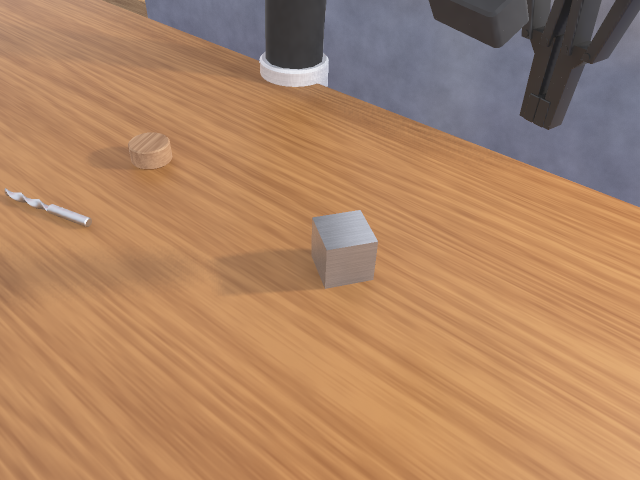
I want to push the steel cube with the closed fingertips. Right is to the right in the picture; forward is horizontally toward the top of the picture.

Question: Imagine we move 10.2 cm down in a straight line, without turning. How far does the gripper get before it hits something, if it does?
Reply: All the way
